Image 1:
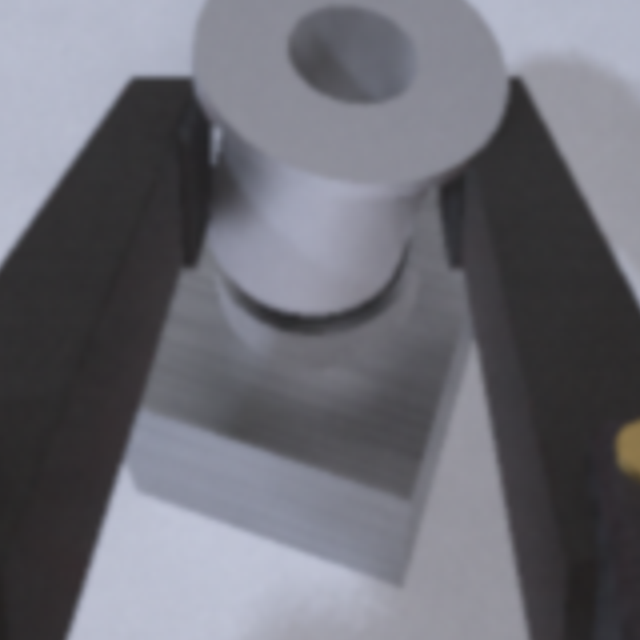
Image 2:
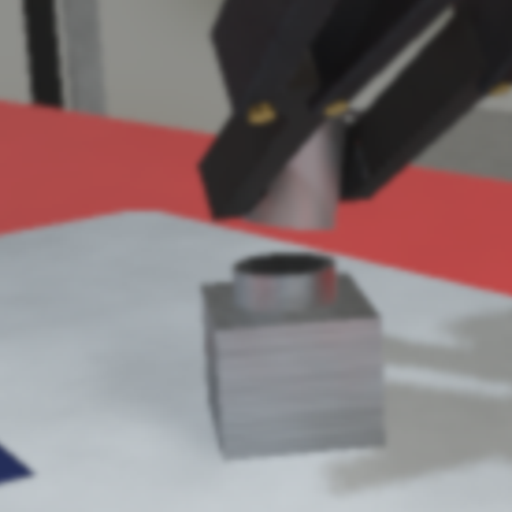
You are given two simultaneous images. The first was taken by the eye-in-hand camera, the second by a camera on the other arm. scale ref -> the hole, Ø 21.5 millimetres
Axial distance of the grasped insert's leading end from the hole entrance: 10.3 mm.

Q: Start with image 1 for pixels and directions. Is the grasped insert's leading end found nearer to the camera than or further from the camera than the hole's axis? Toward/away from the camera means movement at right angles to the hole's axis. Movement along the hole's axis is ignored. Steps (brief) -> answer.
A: Image 1: bottom at (306, 224), hole at (316, 238)
Image 2: bottom at (288, 223), hole at (284, 264)
Let g be the gap along the axis, d the offset away from image 1's camera, and s the offset to the right in image 1
s ≈ -1.0 mm
In image 1 it looks 1.6 mm out along the axis: 0.52 g + 0.86 d + 0.01 s = 1.6
In image 2 it looks 9.0 mm out along the axis: 0.97 g + 0.21 d + 0.12 s = 9.0
Solving: g = 10.4 mm, d = -4.4 mm
Final answer: Nearer
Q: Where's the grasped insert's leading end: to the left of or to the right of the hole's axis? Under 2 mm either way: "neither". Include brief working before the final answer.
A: Bottom at (306, 224), hole at (316, 238)
Gap along the axis ≈ 10.3 mm
Pushed straight in, it lands at (309, 273)
Its miss has a component of 8.9 px to the left
Scale that way ≈ 8.77 px/mm
Offset = 8.9 / 8.77 = 1.0 mm
Final answer: neither
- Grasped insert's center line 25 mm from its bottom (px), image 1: (348, 69)
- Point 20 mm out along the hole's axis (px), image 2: (280, 178)
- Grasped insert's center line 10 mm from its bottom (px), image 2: (292, 179)
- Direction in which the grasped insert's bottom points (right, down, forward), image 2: [-0.11, 0.98, 0.15]
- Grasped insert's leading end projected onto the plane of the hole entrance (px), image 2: (290, 268)
